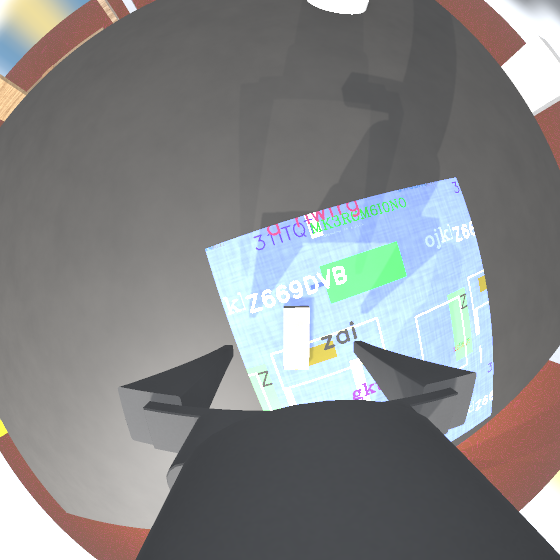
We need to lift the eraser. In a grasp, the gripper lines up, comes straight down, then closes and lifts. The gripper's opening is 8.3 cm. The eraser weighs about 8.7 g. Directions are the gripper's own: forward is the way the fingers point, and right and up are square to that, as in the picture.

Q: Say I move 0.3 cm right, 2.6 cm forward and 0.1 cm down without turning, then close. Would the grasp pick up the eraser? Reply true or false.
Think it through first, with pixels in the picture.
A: Open fingertips: [243, 341] and [348, 338]
Their height above the table: 0.8 cm
Way in: clear.
The fingers overlap it by 0.3 cm from their tips.
Width at the pads: 1.9 cm
Once gripped, the pads press on it head-on.
Weight: about 8.7 g
Center of mass: [296, 337], 0.2 cm horizontally from the middle of where it's gripped
The pads can hold that.
Answer: true

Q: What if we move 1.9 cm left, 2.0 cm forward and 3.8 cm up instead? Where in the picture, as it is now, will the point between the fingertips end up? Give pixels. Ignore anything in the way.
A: [265, 292]

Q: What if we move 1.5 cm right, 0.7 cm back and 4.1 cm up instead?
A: [317, 289]

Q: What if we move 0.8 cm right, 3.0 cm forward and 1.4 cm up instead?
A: [302, 320]
